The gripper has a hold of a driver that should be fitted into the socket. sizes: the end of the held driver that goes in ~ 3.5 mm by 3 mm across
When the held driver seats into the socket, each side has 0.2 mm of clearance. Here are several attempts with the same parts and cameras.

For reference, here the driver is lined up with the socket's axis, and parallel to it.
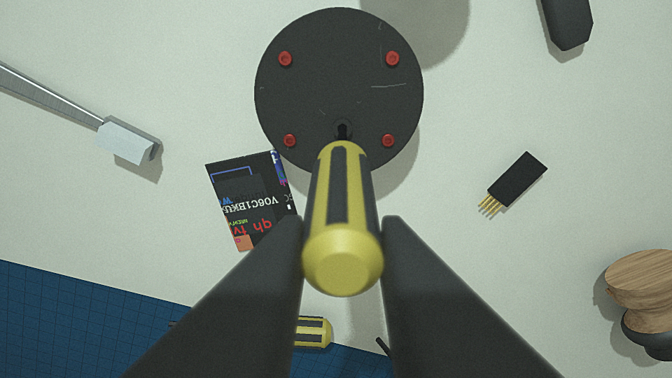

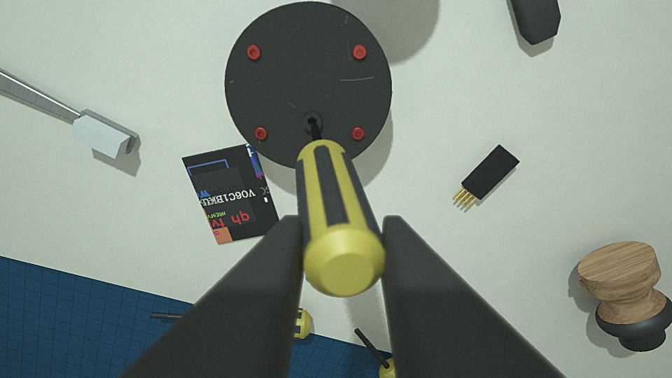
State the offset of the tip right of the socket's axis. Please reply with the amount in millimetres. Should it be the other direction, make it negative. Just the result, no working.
1.4

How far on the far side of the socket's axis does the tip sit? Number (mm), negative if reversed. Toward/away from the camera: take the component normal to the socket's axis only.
0.7

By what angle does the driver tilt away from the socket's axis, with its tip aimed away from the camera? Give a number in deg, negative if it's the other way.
2

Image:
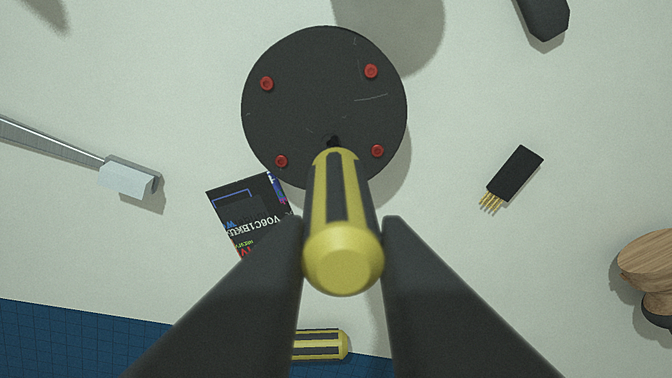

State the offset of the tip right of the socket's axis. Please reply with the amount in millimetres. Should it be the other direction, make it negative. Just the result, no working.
1.4

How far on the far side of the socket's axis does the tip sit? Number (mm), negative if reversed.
-2.5

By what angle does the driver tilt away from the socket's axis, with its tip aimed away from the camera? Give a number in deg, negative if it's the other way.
2

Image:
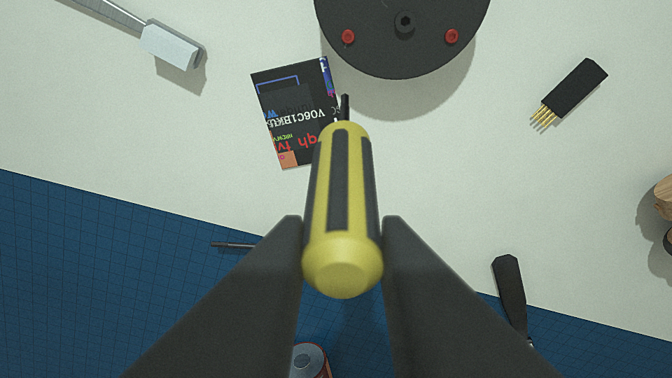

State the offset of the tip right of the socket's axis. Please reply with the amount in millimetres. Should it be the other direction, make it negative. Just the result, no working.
-22.5

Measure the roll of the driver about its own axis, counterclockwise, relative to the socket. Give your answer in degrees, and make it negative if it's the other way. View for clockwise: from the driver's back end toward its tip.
0

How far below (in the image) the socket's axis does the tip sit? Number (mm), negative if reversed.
25.1

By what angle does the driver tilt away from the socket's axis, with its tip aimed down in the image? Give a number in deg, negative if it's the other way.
-4

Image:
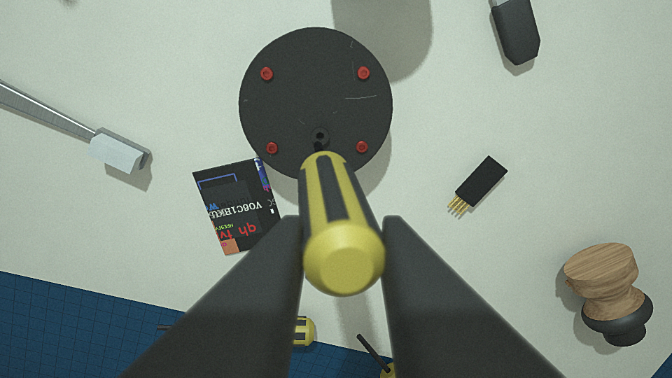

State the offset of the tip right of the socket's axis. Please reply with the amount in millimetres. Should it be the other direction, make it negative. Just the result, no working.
-0.9

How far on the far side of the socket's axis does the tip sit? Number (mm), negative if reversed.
-0.8

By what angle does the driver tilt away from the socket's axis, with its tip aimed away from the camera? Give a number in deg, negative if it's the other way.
3
